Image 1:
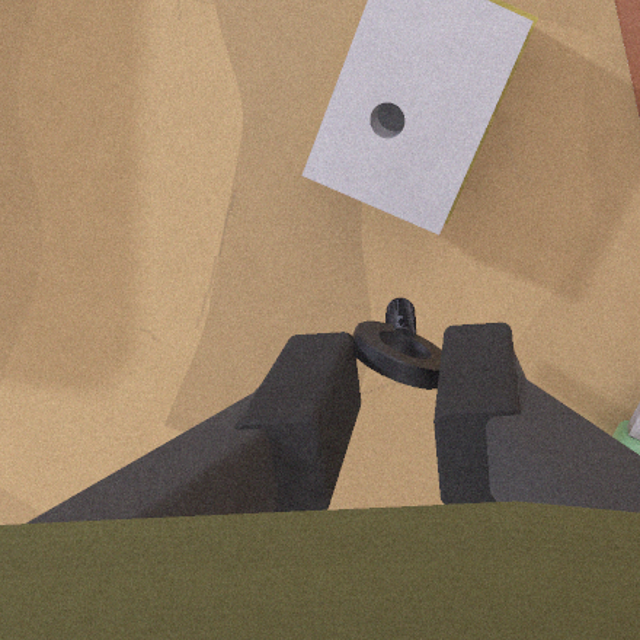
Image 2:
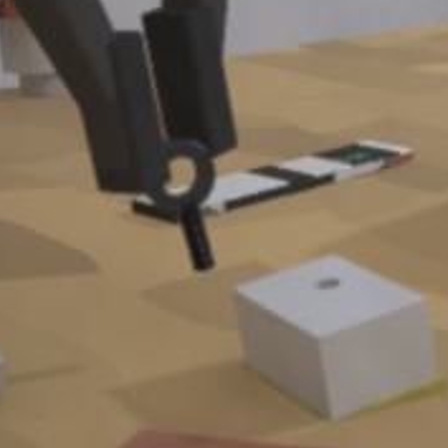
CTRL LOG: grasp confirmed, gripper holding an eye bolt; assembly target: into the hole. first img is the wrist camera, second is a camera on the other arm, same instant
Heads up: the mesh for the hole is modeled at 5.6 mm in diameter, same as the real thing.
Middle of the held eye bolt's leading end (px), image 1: [400, 310]
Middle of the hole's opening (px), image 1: [387, 120]
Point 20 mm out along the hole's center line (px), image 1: [372, 134]
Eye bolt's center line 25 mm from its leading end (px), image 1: [401, 363]
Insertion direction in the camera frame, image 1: [0.05, -0.33, 0.94]
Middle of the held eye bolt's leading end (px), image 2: [204, 267]
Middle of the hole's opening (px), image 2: [327, 283]
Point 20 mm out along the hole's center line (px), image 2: [312, 189]
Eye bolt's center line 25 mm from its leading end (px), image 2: [174, 158]
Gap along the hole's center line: 1 mm
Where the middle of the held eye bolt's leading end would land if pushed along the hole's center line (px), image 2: [204, 269]
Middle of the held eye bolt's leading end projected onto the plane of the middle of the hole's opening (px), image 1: [400, 309]

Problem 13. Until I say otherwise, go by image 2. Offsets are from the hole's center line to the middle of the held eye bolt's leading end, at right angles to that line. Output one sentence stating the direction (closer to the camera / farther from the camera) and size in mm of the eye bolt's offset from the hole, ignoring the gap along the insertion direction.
The eye bolt is 20 mm farther from the camera.

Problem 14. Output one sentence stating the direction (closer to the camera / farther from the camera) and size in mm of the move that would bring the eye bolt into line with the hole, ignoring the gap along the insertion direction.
Move it 20 mm closer to the camera.

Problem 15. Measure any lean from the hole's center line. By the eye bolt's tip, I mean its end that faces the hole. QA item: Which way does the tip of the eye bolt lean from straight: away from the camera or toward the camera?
The tip leans 3.9° away from the camera.
